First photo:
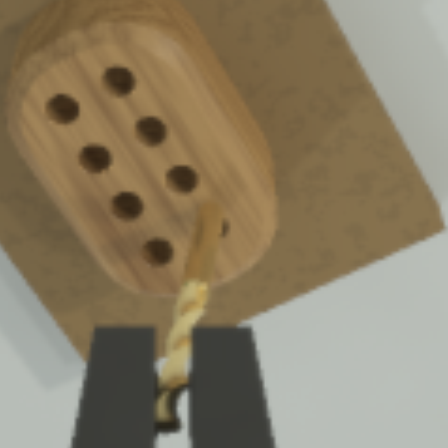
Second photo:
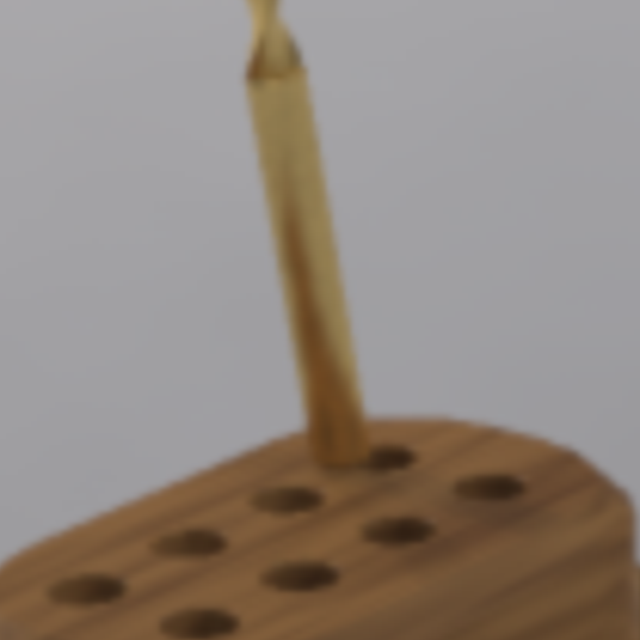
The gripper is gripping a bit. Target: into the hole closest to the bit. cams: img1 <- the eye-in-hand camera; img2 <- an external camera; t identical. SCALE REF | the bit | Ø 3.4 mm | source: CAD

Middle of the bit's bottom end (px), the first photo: (211, 213)
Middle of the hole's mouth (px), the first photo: (211, 227)
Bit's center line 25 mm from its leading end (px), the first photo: (193, 297)
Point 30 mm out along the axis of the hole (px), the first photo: (217, 371)
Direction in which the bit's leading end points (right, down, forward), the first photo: [0.10, -0.36, 0.93]
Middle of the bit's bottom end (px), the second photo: (342, 457)
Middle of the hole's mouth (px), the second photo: (380, 457)
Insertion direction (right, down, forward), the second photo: [0.01, 0.96, 0.28]
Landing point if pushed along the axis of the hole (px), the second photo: (342, 464)
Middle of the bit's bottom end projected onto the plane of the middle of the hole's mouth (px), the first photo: (211, 211)
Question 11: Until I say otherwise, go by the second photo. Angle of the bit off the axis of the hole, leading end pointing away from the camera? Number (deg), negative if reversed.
9
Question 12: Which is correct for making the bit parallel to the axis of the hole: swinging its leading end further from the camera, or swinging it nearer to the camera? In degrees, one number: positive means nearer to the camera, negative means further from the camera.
9
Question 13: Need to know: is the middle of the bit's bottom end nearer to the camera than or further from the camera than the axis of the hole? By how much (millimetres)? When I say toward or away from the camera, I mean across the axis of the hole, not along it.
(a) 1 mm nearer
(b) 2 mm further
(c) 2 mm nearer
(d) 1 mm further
a
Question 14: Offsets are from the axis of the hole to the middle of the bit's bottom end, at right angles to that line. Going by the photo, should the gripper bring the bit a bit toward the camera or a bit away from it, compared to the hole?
A bit away from the camera, 1 mm.
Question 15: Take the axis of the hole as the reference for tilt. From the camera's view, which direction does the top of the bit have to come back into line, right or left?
Right
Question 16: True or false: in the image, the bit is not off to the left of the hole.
False
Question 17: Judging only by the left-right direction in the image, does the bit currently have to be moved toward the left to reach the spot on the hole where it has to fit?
No
